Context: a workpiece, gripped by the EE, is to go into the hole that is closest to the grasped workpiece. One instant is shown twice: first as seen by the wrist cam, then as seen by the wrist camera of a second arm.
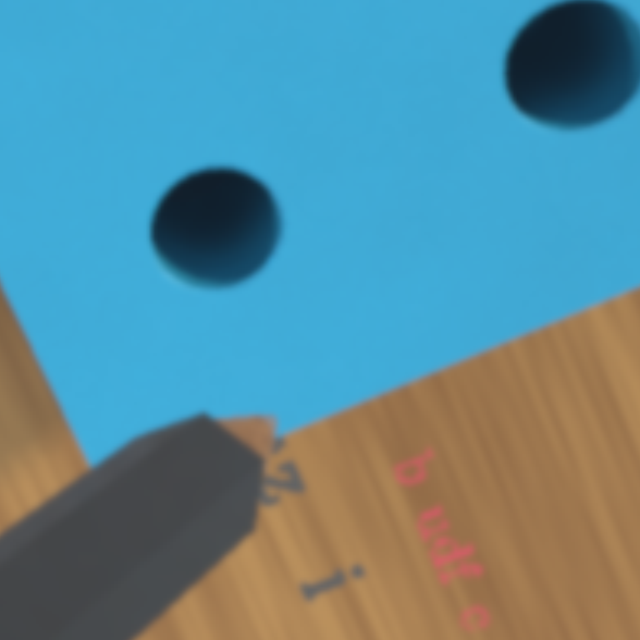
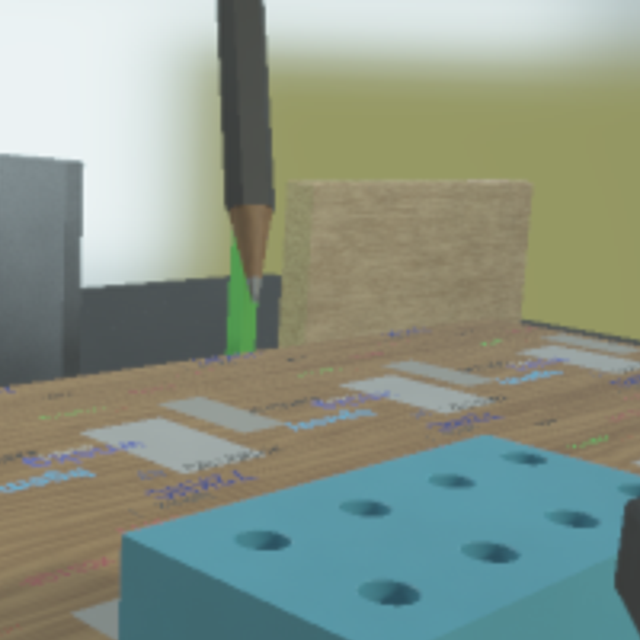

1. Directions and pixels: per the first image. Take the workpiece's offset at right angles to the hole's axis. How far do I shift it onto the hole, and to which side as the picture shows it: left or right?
0.7 mm to the left

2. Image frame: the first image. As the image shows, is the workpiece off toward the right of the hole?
Yes

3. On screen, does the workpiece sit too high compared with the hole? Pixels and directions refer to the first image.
No

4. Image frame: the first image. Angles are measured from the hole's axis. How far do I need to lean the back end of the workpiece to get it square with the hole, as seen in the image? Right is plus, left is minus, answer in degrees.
21°

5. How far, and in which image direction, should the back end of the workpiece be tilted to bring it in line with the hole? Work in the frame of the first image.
21° to the right

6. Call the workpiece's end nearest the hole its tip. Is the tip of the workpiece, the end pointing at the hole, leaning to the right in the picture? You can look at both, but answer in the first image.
Yes
